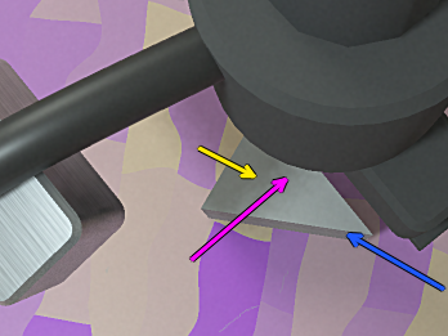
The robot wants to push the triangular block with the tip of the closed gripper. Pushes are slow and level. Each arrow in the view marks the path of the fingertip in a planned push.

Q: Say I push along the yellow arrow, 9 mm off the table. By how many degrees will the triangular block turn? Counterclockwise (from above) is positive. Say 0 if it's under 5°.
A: 0
